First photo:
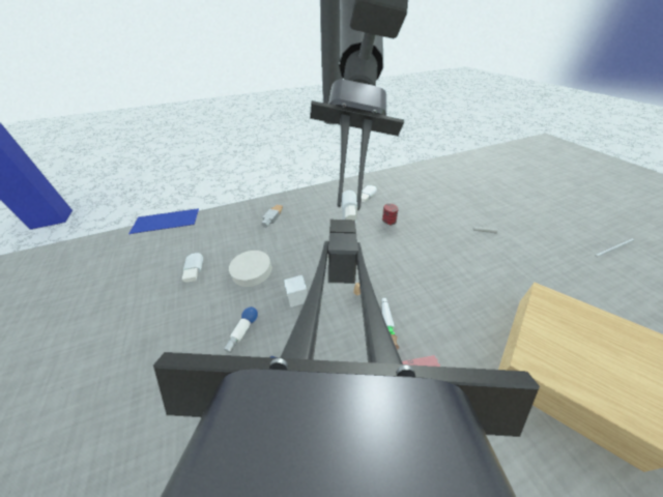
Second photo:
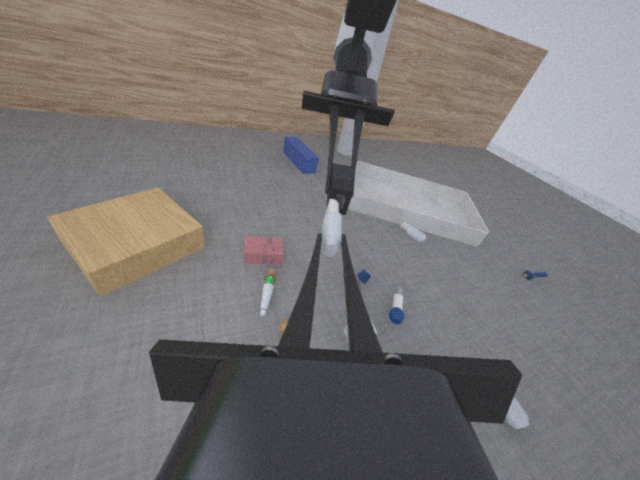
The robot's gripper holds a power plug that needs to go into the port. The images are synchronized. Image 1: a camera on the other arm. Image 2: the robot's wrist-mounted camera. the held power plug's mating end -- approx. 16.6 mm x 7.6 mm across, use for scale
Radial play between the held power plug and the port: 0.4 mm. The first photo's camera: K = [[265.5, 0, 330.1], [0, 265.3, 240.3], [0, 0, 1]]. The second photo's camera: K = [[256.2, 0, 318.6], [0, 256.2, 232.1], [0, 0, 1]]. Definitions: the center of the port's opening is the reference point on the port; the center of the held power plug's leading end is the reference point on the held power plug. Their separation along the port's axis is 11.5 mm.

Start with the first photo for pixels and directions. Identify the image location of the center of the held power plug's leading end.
[350, 223]
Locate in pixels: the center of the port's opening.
[341, 235]
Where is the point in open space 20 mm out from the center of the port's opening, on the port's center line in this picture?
[341, 222]
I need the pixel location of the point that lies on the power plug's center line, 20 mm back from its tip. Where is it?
[349, 212]
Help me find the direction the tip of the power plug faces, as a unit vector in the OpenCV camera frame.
[-0.03, 0.56, -0.83]
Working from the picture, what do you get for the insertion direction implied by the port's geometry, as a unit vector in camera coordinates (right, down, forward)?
[-0.03, 0.56, -0.83]
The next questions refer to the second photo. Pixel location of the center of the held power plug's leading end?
[332, 207]
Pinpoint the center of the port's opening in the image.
[339, 202]
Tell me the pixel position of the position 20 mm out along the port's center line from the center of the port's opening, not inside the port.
[339, 218]
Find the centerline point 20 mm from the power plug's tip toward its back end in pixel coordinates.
[331, 224]
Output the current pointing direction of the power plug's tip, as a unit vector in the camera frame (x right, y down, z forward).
[0.06, -0.73, 0.68]
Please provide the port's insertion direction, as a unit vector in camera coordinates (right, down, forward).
[0.06, -0.73, 0.68]
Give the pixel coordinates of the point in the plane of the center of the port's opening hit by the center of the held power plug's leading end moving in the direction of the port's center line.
[332, 198]
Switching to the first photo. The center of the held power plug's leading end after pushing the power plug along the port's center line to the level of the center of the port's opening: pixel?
[351, 231]
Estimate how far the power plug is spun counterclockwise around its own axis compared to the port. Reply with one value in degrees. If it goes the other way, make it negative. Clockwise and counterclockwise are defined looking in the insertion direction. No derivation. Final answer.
-2
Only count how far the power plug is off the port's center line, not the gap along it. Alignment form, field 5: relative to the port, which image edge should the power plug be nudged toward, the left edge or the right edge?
Left edge
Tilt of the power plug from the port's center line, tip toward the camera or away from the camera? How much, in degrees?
0°
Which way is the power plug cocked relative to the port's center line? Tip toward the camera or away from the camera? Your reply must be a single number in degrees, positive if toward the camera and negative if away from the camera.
0
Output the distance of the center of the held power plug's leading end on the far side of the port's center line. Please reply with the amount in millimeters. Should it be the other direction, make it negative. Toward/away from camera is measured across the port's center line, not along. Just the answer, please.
-2.8
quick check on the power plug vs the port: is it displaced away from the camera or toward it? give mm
toward the camera, 2.8 mm
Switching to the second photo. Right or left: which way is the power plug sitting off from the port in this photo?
left
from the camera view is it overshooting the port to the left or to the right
to the left
